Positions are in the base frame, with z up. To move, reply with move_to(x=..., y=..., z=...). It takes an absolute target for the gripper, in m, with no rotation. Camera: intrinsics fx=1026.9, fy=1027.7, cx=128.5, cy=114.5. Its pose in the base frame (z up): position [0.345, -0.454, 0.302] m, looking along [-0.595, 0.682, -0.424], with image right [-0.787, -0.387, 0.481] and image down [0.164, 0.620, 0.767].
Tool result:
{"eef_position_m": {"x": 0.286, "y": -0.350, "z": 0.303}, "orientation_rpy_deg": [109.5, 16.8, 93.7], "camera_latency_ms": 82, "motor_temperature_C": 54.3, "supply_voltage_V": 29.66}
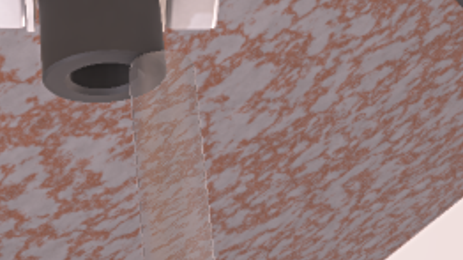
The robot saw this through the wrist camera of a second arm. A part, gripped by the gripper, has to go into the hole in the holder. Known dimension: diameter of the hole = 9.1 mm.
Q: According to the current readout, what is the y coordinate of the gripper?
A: -0.350

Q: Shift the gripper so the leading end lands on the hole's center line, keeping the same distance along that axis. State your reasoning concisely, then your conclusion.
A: Now at {"x": 0.286, "y": -0.350, "z": 0.303}
Move by {"x": 0.004, "y": 0.007, "z": -0.004}
x: 0.286 + 0.004 = 0.290
y: -0.350 + 0.007 = -0.343
z: 0.303 - 0.004 = 0.299
So: move_to(x=0.290, y=-0.343, z=0.299)
